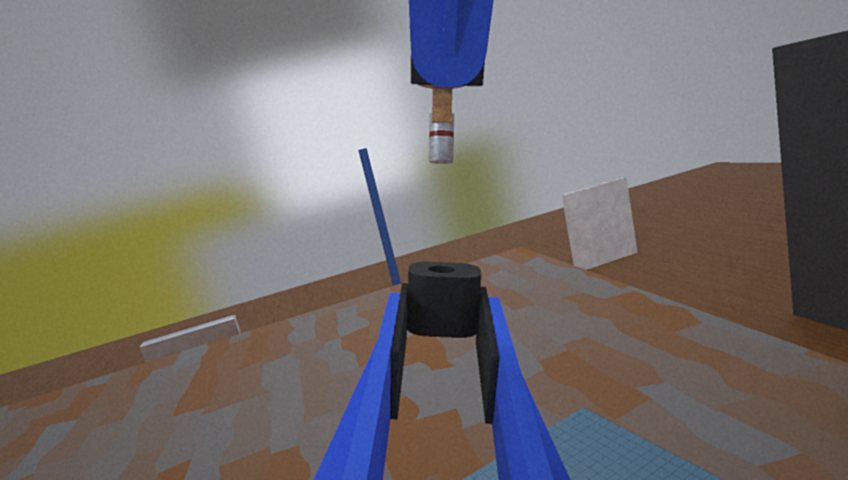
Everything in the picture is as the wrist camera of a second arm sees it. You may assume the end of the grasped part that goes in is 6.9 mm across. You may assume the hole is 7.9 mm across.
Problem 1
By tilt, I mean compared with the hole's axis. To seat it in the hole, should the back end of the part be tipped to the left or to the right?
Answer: right
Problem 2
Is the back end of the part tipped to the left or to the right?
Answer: left
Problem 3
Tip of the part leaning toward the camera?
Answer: Yes
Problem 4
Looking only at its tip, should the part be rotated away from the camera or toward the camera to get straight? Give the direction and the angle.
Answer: Away from the camera, 12°
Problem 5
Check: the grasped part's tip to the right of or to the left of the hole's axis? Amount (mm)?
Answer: left, 2 mm
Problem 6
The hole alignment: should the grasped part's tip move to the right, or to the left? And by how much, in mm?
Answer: right, 2 mm
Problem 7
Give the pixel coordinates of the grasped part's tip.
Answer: (441, 162)
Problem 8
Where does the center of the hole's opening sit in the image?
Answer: (441, 269)
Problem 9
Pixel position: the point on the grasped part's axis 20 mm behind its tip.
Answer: (442, 89)
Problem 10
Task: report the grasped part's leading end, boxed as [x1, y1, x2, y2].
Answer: [428, 160, 453, 164]
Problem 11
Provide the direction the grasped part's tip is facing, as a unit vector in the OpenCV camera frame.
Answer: [-0.02, 1.00, 0.00]
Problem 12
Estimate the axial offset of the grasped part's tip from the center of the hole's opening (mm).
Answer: 31 mm
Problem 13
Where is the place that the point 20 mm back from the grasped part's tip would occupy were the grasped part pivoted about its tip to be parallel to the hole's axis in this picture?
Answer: (444, 86)
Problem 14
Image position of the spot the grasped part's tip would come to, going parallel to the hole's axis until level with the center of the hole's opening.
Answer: (436, 269)
